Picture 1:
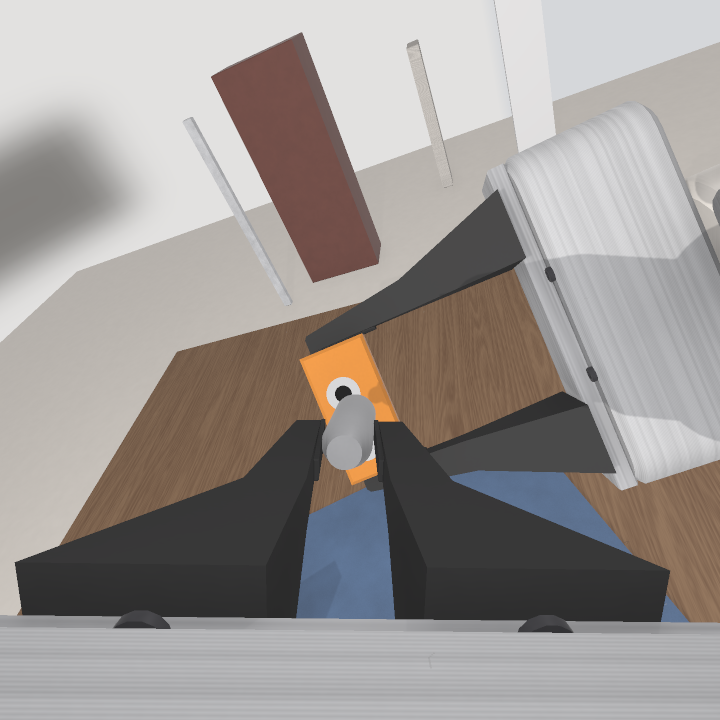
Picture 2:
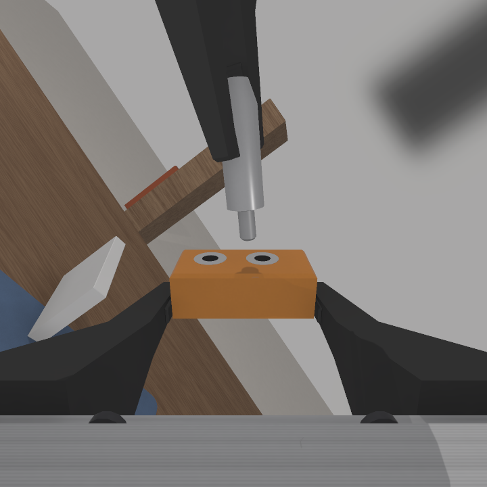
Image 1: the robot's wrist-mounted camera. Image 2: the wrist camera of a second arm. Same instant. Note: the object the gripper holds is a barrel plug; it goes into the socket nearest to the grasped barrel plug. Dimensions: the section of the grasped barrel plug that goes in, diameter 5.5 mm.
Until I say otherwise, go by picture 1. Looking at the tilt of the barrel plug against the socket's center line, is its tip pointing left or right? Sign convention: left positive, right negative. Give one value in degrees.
0
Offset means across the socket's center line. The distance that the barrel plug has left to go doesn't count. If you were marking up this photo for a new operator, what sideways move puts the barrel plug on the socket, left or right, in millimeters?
Left, 5.4 mm
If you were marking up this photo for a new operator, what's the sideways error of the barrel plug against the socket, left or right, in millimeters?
Right, 5.4 mm
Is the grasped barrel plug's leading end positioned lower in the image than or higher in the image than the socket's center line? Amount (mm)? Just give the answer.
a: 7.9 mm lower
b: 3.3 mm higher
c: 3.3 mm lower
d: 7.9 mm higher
c
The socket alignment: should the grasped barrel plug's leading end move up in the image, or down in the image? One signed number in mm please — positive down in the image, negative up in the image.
-3.3
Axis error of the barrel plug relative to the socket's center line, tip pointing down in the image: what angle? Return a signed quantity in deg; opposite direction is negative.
-5
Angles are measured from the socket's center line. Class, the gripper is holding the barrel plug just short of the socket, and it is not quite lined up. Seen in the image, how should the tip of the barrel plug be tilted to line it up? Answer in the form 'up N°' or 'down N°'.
down 5°
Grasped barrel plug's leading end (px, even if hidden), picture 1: (357, 406)
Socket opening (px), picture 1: (343, 394)
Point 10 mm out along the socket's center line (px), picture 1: (340, 396)
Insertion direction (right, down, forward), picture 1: [0.05, -0.02, 1.00]
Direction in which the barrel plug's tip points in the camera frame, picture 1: [0.06, -0.11, 0.99]
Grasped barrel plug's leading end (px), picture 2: (248, 239)
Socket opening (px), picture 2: (262, 258)
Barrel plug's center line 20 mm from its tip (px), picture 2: (243, 179)
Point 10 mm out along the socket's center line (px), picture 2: (262, 231)
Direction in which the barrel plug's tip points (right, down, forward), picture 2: [0.09, 0.95, 0.30]
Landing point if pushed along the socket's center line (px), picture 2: (248, 262)
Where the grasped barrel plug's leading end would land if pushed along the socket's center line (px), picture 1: (359, 403)
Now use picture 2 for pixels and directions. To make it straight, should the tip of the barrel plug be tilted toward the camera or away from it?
The tip should be tilted 2° away from the camera.
